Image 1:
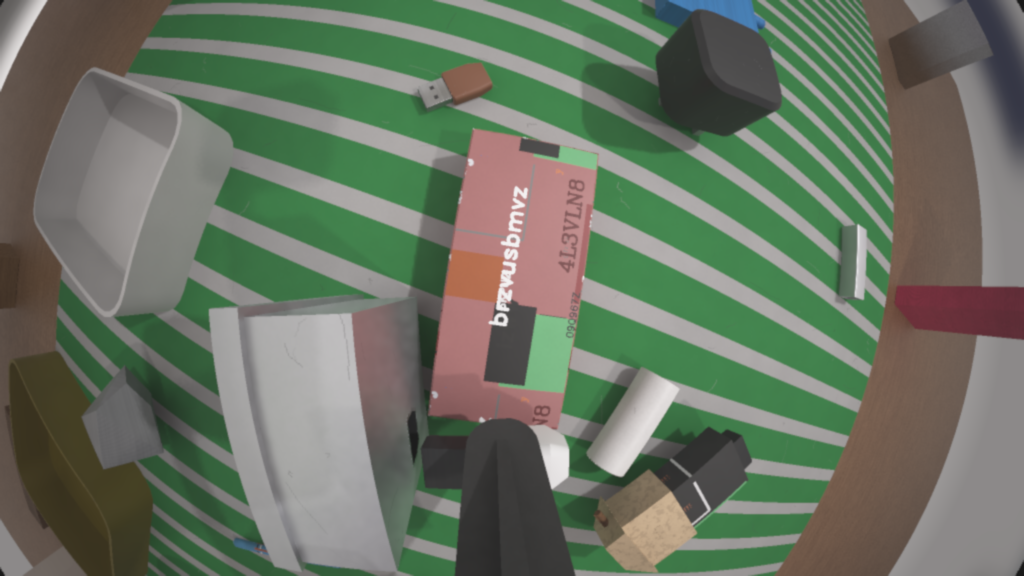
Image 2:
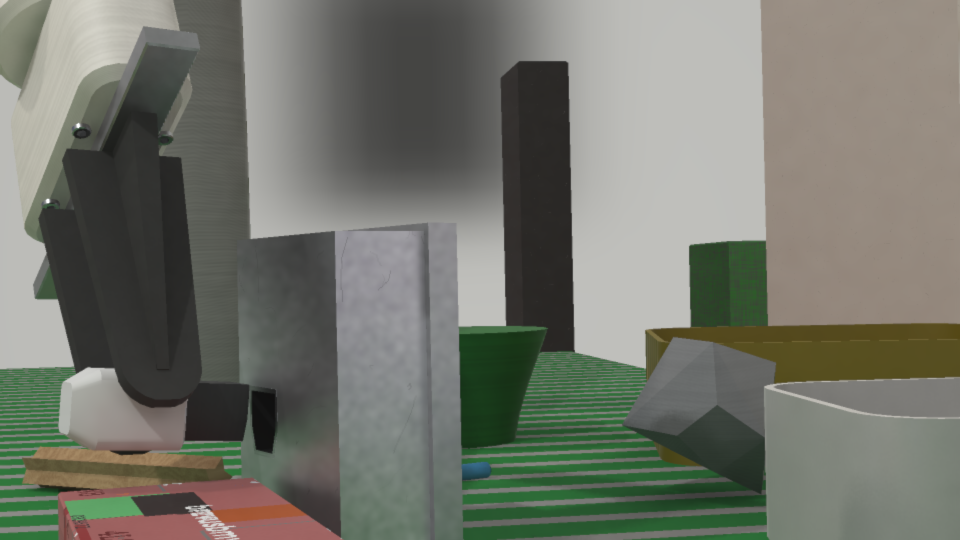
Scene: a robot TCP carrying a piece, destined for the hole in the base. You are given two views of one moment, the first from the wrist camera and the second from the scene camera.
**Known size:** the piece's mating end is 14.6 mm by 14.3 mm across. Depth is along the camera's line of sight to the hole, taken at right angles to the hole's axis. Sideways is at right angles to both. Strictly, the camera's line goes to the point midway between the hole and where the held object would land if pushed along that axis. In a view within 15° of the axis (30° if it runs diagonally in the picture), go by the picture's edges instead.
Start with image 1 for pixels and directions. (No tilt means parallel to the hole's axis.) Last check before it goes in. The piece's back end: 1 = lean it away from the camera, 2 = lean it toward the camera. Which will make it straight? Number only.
1
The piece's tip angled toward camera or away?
away
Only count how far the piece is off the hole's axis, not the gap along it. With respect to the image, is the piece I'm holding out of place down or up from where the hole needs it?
down
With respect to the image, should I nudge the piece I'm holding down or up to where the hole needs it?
up
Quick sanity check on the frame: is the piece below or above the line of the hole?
Below
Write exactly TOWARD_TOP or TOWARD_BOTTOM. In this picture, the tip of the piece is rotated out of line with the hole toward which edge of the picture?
TOWARD_TOP
